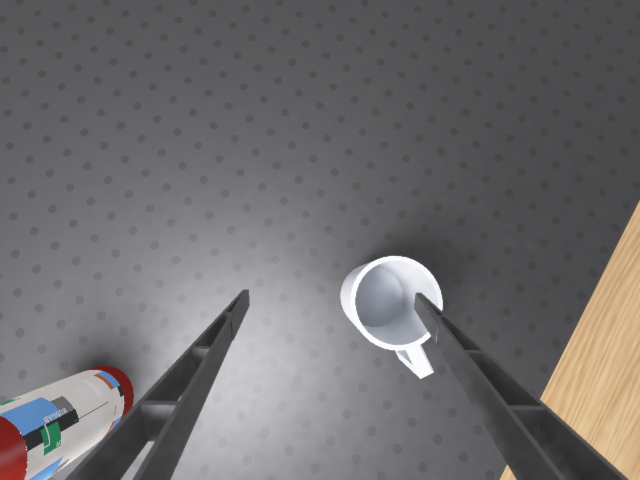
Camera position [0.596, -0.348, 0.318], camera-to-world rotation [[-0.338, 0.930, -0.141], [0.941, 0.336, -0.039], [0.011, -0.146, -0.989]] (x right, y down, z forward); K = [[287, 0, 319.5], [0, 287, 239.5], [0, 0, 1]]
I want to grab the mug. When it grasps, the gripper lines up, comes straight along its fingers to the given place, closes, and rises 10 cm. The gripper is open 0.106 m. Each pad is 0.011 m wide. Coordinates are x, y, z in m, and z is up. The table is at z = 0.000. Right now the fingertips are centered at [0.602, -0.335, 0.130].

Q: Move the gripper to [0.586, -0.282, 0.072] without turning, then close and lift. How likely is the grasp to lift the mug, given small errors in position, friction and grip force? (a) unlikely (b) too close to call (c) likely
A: c

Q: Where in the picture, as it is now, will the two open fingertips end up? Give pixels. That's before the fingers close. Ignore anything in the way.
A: [331, 297] and [457, 299]

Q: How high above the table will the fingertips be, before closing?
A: 0.072 m
